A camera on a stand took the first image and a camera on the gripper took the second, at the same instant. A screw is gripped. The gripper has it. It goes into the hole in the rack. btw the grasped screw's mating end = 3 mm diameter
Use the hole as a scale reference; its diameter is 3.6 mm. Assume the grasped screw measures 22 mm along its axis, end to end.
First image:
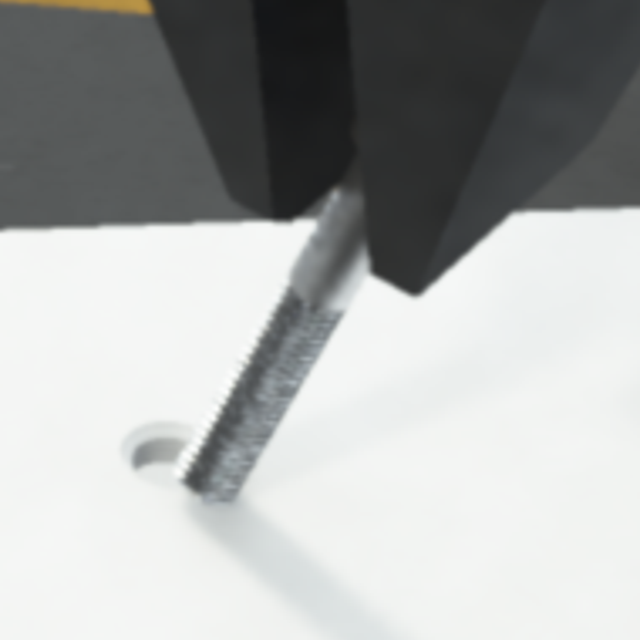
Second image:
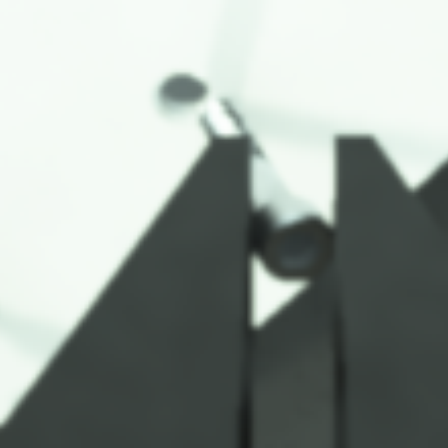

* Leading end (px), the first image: [204, 482]
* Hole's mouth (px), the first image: [173, 455]
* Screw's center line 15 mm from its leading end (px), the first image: [354, 227]
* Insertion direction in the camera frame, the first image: [-0.01, 0.87, 0.50]
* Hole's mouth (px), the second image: [183, 98]
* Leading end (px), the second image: [217, 116]
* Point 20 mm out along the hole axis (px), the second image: [163, 275]
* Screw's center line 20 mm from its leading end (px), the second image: [288, 233]
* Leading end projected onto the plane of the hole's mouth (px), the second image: [218, 111]
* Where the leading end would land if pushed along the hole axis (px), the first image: [203, 493]
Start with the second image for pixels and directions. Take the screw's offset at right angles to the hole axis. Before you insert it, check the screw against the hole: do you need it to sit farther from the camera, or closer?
Closer
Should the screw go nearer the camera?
Yes
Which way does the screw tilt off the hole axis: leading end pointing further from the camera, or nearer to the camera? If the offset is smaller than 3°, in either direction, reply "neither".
Further
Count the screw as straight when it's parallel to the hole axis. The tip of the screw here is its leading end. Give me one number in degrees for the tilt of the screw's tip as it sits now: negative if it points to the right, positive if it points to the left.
+13°
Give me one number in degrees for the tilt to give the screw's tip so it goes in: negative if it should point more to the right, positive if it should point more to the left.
-13°
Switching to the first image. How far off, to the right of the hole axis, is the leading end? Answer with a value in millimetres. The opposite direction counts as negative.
1.4
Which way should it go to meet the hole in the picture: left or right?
Left
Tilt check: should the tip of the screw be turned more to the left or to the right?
right
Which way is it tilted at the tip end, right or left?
left
